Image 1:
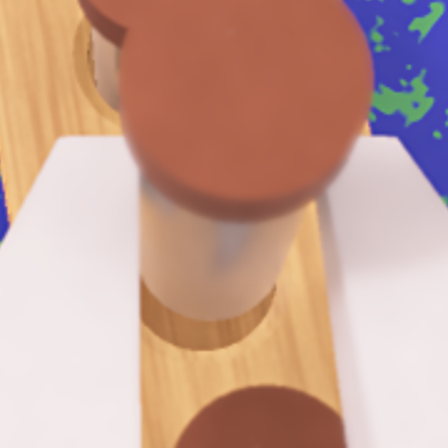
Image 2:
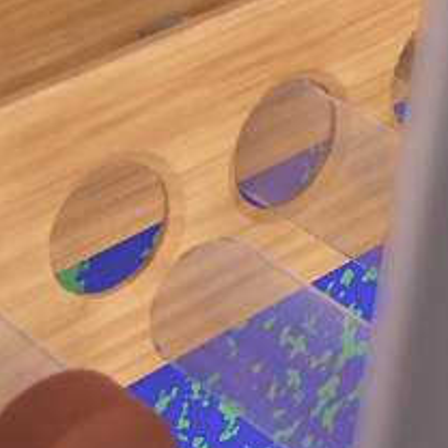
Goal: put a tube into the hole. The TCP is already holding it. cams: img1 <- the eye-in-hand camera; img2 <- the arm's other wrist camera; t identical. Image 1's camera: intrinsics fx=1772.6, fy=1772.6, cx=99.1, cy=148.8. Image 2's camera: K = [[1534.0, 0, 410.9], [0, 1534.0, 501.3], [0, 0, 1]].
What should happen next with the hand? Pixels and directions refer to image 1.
It's lined up and straight, so slide it straight in.
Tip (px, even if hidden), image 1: (209, 249)
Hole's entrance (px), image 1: (201, 274)
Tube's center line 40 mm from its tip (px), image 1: (238, 110)
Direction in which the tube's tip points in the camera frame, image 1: [0.01, 0.27, 0.96]
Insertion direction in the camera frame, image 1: [0.02, 0.27, 0.96]
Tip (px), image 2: (200, 298)
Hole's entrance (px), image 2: (116, 234)
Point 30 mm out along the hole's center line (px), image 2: (339, 387)
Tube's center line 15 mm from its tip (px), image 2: (315, 378)
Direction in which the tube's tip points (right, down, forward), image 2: [-0.71, -0.51, 0.48]
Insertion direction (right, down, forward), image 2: [-0.71, -0.51, 0.48]
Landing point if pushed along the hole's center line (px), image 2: (112, 237)
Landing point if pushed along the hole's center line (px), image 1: (203, 279)
